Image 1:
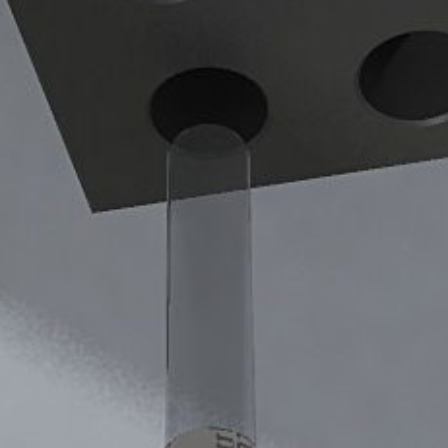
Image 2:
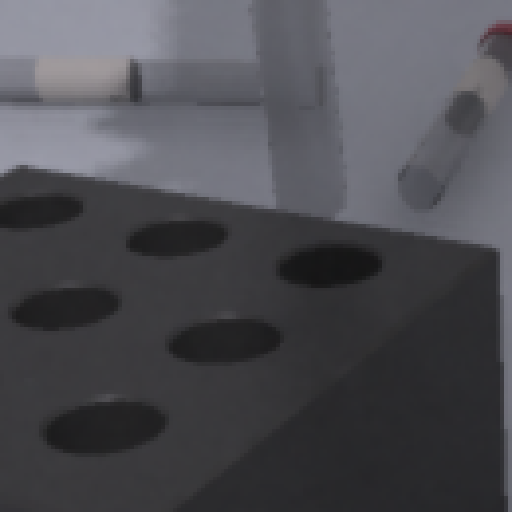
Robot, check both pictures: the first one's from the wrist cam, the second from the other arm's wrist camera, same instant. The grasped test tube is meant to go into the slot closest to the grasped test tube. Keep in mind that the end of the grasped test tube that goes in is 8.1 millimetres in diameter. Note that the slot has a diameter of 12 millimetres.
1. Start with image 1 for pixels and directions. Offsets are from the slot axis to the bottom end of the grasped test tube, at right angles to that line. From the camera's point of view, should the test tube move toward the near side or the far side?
Toward the far side.

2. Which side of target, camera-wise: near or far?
Near.

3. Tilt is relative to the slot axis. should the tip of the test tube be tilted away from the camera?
no

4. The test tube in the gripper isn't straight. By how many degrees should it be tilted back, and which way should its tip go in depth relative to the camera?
2°, tip toward the camera
